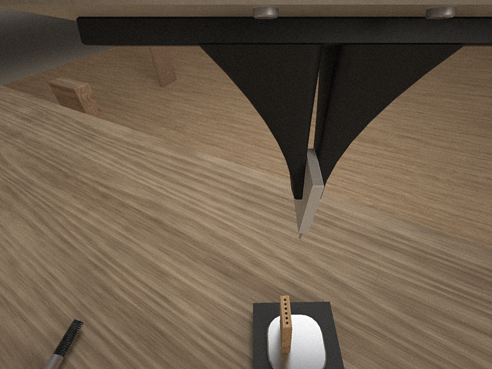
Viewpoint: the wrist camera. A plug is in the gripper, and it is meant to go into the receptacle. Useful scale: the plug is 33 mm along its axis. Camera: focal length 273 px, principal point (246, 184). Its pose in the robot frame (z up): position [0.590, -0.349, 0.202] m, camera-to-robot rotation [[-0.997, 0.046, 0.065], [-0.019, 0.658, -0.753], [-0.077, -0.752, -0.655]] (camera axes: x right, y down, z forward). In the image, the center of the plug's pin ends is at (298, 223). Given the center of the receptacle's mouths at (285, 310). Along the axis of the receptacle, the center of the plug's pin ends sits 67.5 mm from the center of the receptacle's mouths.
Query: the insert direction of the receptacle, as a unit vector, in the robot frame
[0.00, 0.00, -1.00]
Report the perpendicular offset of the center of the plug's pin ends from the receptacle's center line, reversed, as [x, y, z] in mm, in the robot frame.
[4.0, 4.6, 0.0]
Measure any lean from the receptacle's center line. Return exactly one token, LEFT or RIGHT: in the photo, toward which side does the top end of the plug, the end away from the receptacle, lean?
RIGHT
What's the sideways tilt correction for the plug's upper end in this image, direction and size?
Left, 6°
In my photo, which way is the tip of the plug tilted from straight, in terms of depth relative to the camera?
Away from the camera
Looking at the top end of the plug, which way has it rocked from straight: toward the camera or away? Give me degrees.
Toward the camera, 8°
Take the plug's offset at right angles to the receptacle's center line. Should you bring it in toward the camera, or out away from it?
In toward the camera
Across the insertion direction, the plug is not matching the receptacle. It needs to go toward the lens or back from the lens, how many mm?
Toward the lens, 5 mm.
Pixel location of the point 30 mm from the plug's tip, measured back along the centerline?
(311, 173)
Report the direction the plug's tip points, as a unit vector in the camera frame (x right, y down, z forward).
[0.00, 0.64, 0.77]
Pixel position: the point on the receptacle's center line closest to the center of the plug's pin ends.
(289, 233)
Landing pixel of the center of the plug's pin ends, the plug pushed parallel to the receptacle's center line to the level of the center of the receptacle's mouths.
(292, 302)
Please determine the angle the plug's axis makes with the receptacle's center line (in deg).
10 degrees
